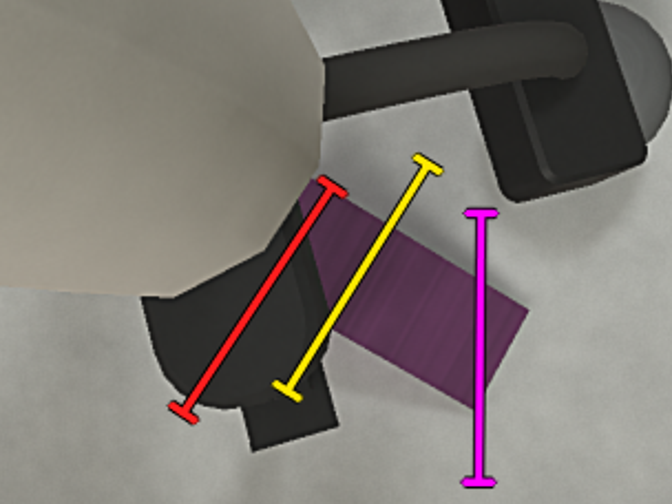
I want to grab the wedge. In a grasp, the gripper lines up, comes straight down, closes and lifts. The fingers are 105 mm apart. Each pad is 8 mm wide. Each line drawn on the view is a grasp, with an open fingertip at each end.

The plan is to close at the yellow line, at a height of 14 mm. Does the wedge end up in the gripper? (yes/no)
yes
